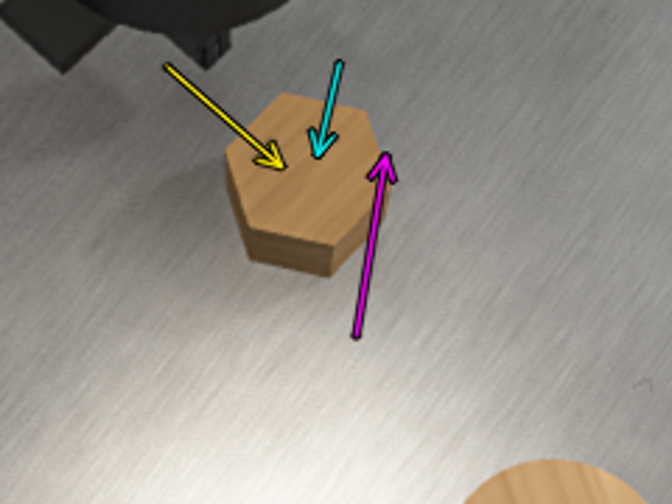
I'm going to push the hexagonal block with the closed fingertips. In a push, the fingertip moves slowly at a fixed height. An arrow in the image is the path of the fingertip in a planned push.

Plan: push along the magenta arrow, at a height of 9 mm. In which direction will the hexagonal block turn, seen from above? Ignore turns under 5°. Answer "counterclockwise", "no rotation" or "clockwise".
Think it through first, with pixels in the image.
The push goes from [356, 335] to [385, 156].
In the image, it goes mostly up.
The center of mass is at [306, 186]. Projected to the push's height, it's at [305, 193].
The push's line passes right of the center of mass.
Pushing up, right of the center of mass, turns it counterclockwise.
Answer: counterclockwise
